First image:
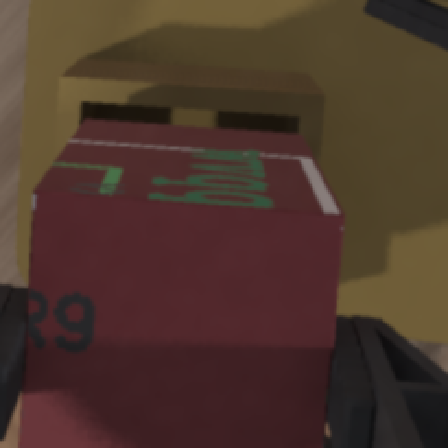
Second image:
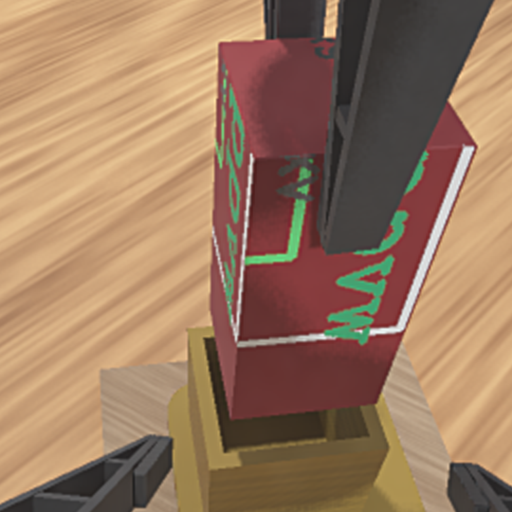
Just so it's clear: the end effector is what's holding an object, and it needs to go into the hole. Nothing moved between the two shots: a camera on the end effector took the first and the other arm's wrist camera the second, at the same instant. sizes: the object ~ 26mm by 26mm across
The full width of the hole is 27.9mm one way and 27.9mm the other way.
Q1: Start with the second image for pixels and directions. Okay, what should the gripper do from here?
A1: It's lined up and straight, so slide it straight in.

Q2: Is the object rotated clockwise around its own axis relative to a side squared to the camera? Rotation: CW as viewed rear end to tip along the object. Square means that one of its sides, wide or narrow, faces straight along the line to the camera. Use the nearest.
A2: no

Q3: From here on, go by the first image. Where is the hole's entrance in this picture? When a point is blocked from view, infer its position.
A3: [181, 215]

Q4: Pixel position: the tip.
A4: [184, 231]

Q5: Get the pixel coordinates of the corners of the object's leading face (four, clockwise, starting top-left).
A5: [85, 118], [301, 134], [284, 344], [72, 324]

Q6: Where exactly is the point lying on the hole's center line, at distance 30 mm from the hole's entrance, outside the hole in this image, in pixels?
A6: [176, 267]

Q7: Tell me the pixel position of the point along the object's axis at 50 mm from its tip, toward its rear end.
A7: [176, 343]

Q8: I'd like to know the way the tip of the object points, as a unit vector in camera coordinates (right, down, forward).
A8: [0.15, -0.12, 0.98]

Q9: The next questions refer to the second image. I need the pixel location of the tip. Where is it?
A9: [288, 354]

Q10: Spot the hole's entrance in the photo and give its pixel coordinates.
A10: [282, 384]

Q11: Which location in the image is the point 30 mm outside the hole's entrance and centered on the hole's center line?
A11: [301, 276]

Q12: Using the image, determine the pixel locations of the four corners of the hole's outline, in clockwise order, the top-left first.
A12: [203, 337], [332, 325], [370, 436], [223, 453]

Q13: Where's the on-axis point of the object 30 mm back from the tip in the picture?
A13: [312, 229]

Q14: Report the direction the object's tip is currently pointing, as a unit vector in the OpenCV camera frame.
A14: [-0.03, 0.61, 0.79]

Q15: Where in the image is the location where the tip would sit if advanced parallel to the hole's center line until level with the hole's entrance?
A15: [282, 387]

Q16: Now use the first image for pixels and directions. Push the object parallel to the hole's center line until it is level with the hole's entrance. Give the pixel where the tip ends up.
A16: [185, 215]
